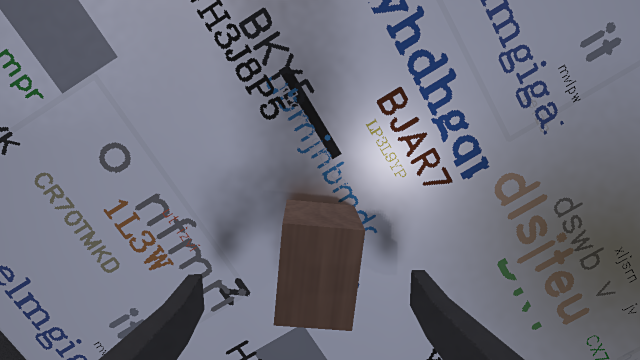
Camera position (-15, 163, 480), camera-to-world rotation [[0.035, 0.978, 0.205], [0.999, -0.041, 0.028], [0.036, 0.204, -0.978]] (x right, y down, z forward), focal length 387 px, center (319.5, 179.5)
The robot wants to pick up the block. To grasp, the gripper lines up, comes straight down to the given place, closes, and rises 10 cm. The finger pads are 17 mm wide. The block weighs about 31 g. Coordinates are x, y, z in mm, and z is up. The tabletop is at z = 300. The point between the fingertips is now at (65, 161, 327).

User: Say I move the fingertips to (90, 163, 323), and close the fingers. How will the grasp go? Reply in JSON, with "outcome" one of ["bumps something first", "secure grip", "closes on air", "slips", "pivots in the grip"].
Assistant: {"outcome": "closes on air"}

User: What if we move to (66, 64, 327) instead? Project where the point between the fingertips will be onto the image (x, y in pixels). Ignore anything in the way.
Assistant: (78, 302)
